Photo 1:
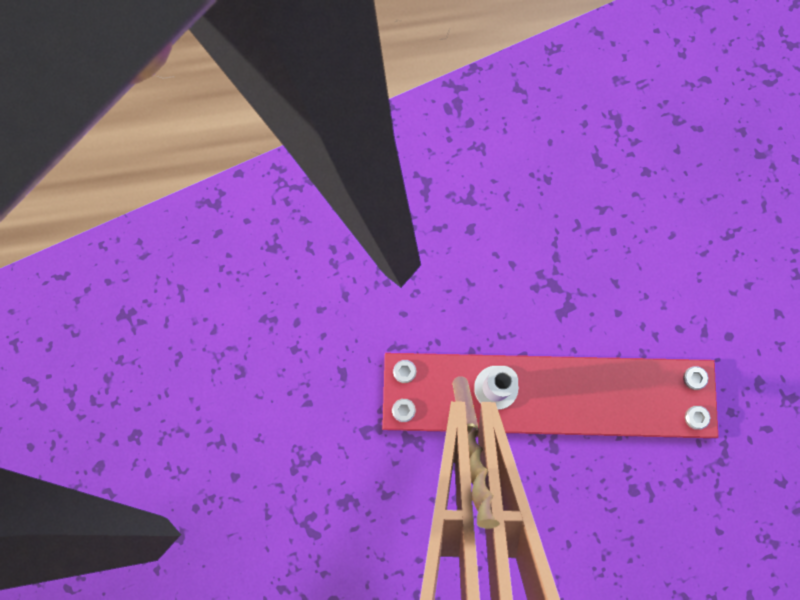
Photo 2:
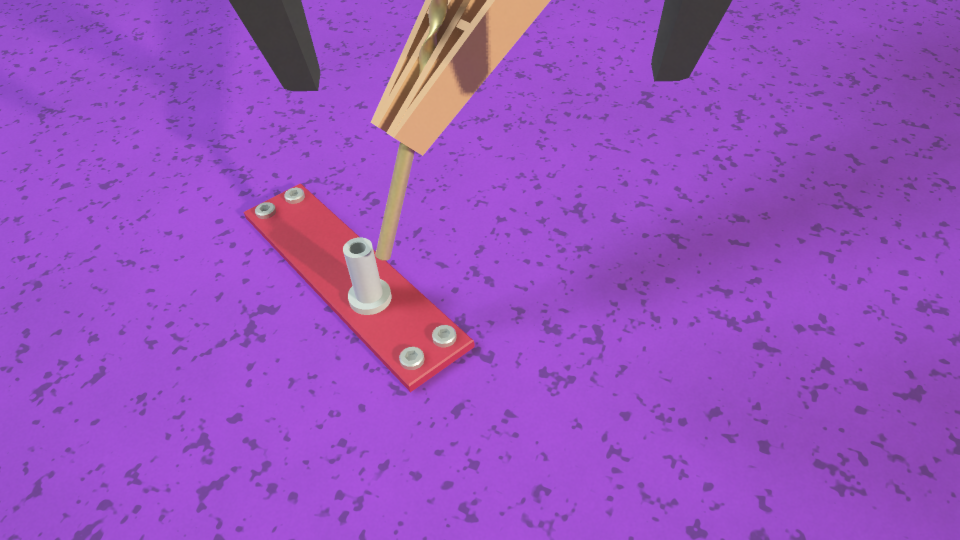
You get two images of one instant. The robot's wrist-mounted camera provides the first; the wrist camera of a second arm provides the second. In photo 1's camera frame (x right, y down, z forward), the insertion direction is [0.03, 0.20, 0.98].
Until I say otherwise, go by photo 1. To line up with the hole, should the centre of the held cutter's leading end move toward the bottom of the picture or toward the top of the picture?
up
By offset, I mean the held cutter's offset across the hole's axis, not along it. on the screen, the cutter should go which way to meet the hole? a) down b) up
b
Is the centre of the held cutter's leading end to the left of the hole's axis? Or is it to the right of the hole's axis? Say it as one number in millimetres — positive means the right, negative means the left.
-10.2
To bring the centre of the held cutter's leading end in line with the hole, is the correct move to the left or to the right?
right
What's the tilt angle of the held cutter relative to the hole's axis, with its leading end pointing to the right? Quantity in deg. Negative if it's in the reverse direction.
-1
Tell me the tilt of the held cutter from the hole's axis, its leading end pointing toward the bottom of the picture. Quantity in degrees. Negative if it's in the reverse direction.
-25
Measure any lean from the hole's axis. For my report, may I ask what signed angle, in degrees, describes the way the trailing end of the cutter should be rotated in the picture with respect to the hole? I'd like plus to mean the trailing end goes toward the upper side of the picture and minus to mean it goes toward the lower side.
+25°
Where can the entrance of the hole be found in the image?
(502, 381)
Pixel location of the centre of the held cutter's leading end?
(460, 383)
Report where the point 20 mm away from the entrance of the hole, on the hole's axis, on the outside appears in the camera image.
(511, 371)
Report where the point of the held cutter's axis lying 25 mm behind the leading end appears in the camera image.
(468, 425)
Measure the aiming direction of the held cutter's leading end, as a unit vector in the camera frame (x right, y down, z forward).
[0.01, -0.24, 0.97]
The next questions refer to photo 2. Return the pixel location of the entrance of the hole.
(357, 247)
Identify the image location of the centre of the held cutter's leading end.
(382, 257)
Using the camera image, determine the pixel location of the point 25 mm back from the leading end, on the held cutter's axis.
(404, 159)
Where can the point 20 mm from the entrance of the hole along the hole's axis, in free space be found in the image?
(341, 184)
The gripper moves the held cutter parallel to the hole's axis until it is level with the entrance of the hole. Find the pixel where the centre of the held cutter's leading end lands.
(384, 267)
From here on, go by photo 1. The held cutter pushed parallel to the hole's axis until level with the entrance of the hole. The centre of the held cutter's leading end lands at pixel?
(459, 384)
